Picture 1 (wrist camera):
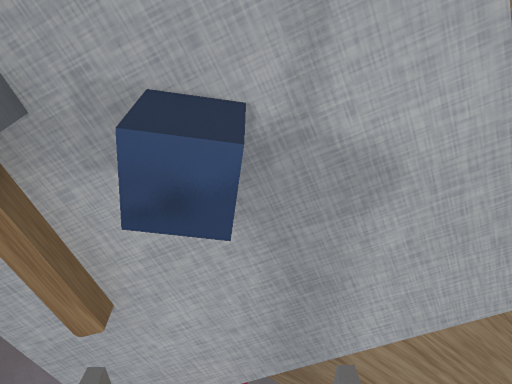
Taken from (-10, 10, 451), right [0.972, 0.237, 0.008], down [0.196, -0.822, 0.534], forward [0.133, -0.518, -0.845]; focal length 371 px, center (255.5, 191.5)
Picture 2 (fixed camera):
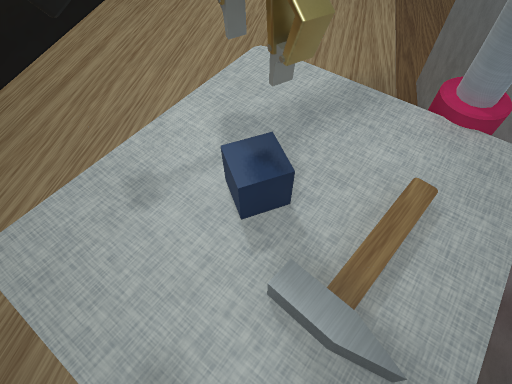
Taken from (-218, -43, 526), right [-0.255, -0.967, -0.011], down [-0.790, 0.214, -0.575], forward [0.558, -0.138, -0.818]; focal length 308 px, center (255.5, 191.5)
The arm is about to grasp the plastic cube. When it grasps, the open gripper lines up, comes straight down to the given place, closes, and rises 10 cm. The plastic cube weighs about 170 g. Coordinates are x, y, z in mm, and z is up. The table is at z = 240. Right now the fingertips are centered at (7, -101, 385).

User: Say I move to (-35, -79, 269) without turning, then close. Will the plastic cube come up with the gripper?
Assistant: No

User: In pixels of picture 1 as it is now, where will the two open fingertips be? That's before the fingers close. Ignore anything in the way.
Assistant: (101, 137) and (232, 137)

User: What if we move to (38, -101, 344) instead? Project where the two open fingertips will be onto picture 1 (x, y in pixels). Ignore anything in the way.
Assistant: (219, 296) and (384, 295)

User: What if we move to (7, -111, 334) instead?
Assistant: (147, 283) and (304, 282)

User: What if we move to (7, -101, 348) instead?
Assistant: (141, 292) and (316, 291)
